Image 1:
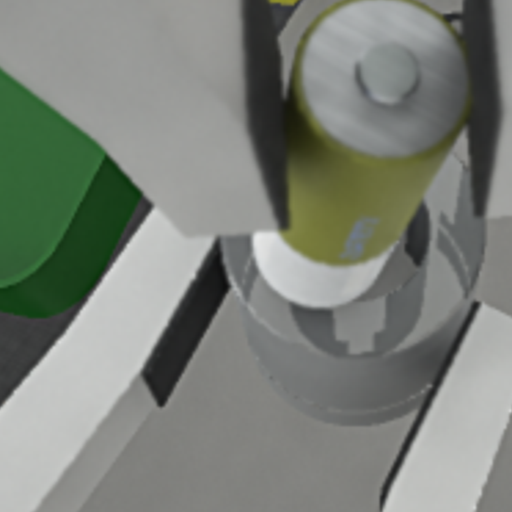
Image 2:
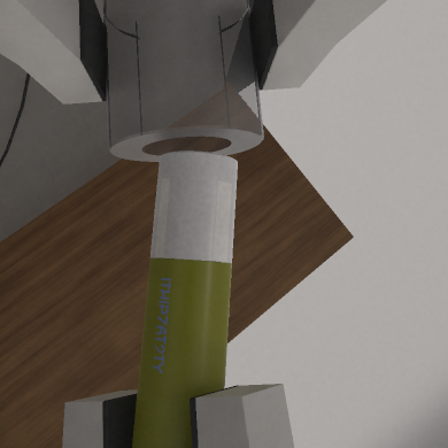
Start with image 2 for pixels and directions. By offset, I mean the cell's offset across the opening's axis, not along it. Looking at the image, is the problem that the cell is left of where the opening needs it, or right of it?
It's right of it.

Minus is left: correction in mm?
-2.1 mm

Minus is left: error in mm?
2.1 mm

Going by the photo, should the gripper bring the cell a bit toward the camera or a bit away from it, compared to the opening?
A bit away from the camera, 4.2 mm.

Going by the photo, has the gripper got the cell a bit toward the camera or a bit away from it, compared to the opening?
A bit toward the camera, 4.2 mm.

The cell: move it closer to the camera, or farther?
Farther

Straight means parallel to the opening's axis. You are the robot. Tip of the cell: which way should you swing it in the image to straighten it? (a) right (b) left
b
